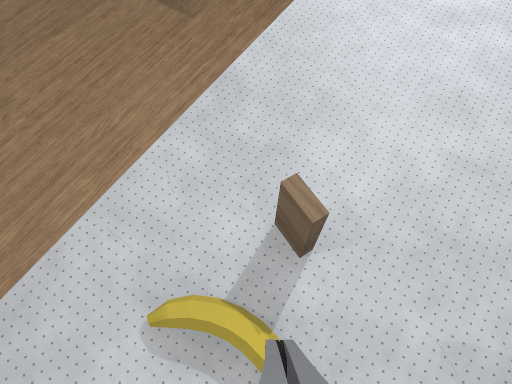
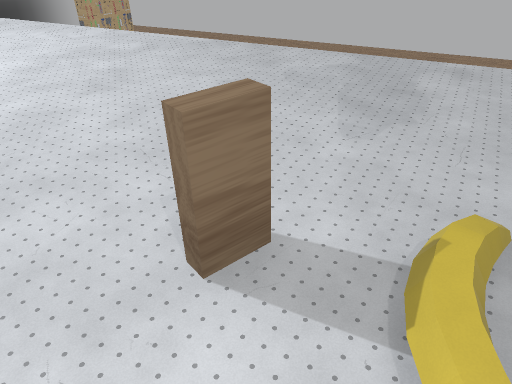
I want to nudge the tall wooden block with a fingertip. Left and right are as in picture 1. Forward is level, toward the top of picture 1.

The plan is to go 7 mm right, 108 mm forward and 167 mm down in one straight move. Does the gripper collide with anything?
No.
